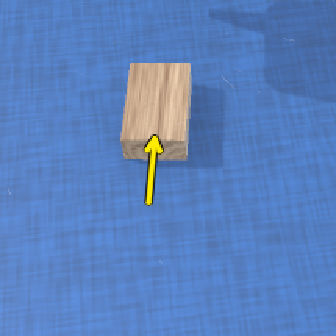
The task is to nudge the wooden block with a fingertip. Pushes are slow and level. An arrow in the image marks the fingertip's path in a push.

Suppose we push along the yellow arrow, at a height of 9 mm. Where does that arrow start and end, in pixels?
From (148, 202) to (154, 138)

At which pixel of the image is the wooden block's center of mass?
(157, 110)

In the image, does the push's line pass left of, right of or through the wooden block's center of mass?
Through it

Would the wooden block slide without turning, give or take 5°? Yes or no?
Yes
